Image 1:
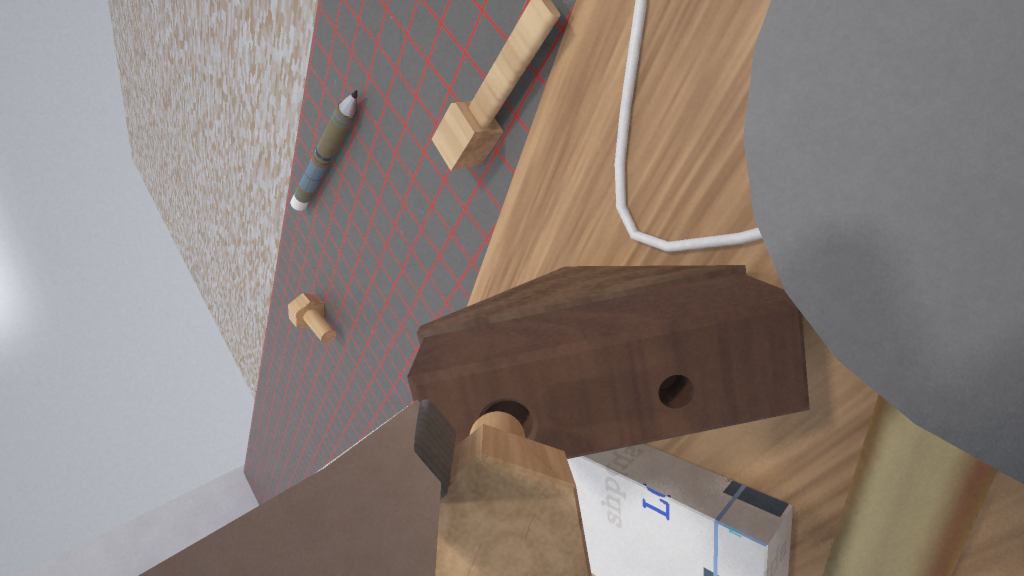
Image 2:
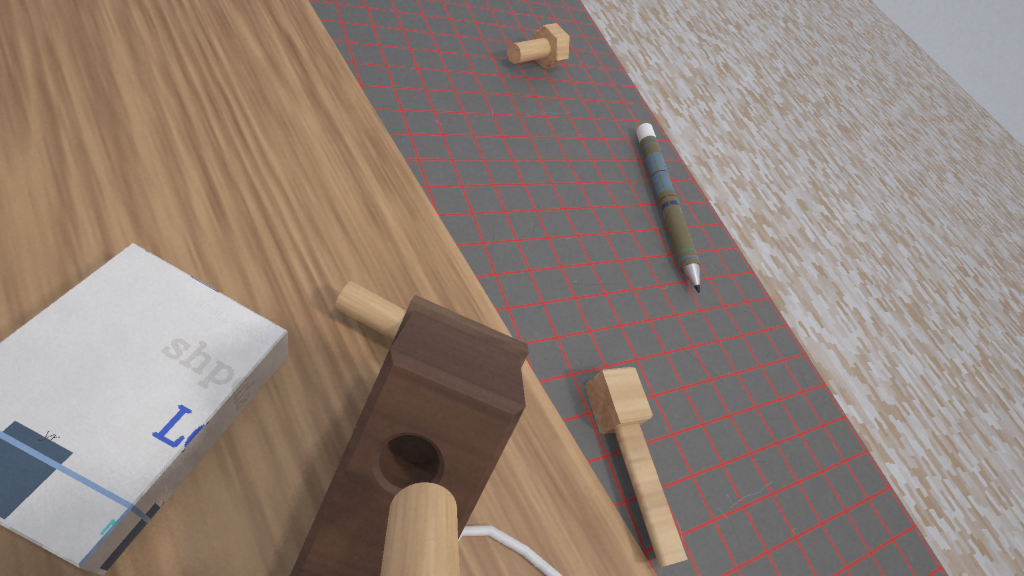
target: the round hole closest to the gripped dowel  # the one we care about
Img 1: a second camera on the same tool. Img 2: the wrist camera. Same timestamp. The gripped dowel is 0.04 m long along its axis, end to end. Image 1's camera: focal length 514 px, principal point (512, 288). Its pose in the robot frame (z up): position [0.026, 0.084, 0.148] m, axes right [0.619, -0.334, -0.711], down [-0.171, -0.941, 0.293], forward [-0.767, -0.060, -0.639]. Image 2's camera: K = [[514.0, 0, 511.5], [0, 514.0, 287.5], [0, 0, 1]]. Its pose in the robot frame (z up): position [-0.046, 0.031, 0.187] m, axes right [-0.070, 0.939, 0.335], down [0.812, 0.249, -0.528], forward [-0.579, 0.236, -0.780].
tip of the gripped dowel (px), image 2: (423, 510)
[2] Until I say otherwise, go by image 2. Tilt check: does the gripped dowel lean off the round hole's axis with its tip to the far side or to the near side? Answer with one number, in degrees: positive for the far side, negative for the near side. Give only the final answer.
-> -3
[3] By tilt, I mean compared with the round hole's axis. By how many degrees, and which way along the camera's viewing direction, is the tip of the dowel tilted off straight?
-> 3° toward the camera
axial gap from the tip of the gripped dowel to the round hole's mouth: 0.014 m
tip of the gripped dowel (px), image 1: (497, 438)
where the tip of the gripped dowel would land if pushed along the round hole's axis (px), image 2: (433, 467)
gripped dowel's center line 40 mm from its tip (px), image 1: (499, 548)
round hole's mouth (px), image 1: (507, 426)
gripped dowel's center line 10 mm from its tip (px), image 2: (421, 554)
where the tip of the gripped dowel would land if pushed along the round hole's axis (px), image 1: (496, 409)
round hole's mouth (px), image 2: (408, 465)
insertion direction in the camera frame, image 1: [-0.03, -0.21, 0.98]
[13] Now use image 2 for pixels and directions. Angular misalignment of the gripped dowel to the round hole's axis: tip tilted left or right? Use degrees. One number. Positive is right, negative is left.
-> -7
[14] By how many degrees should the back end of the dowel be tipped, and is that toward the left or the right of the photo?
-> 7°, toward the left.
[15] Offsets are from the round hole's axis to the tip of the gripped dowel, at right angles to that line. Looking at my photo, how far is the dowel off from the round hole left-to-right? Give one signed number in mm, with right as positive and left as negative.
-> +5 mm
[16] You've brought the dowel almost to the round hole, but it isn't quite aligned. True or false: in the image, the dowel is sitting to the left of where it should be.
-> False
